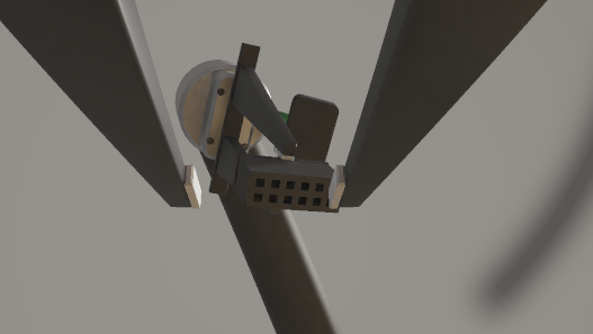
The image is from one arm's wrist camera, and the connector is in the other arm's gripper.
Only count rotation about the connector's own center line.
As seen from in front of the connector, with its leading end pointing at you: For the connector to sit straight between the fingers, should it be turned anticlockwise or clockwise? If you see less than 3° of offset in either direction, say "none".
Clockwise
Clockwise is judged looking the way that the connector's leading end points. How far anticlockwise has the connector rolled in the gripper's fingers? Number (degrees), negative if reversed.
-5
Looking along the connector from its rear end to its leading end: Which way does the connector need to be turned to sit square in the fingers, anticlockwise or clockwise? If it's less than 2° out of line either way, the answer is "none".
Anticlockwise
